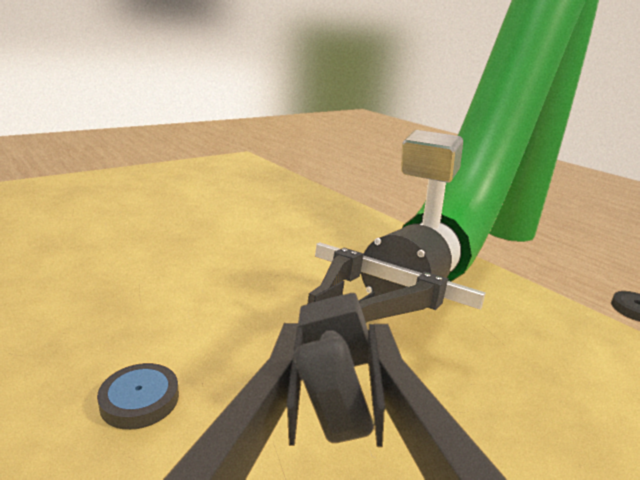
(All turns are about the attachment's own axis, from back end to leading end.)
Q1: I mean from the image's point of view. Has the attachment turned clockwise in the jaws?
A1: No

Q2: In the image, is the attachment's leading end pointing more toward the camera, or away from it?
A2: Away

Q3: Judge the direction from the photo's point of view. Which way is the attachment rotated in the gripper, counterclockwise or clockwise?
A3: Counterclockwise

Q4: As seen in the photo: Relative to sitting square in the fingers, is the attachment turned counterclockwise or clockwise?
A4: Counterclockwise

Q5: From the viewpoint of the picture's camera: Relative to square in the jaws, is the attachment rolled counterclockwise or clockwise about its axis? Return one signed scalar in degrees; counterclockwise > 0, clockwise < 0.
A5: 17
